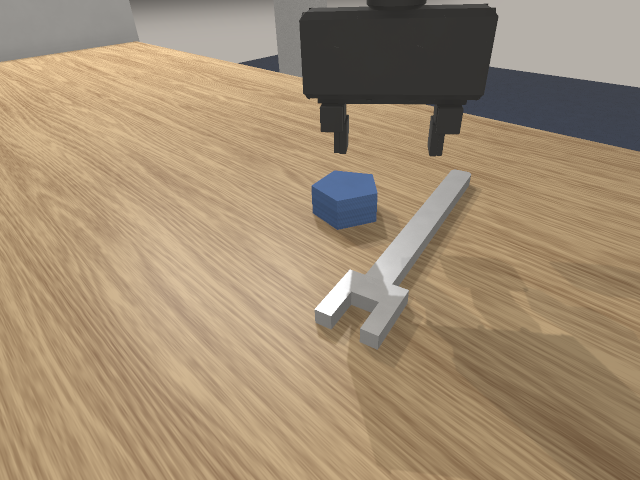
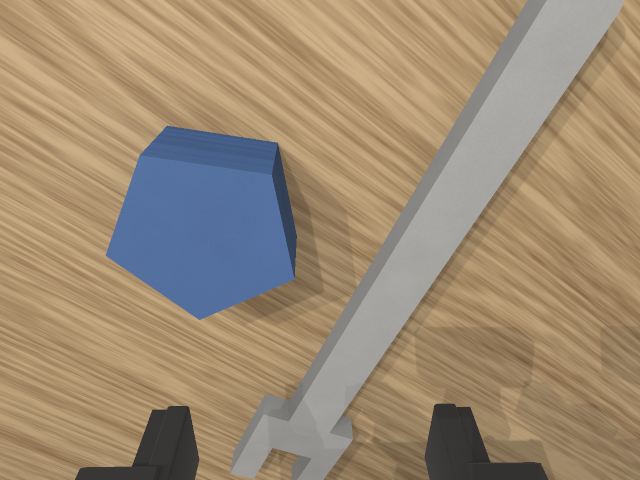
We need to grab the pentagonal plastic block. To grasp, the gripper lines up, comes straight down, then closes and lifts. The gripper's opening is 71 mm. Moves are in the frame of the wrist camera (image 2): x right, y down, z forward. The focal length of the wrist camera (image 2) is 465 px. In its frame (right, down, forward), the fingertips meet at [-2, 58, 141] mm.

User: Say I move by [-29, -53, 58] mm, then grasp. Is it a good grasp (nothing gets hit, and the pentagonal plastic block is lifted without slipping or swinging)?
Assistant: No.

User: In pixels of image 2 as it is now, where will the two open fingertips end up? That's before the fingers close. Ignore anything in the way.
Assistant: [163, 252] and [329, 251]

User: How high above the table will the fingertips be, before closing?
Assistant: 10 mm

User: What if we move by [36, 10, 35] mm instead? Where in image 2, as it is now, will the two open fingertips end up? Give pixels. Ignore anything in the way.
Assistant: [314, 420] and [500, 418]

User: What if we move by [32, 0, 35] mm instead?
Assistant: [303, 393] and [489, 391]

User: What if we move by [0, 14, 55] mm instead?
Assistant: [230, 411] and [398, 410]

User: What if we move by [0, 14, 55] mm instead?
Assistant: [230, 412] and [398, 410]

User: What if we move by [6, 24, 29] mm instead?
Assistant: [233, 467] and [427, 465]

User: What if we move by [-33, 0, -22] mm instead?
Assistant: [42, 468] and [320, 465]

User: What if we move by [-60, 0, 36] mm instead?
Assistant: [61, 394] and [249, 392]
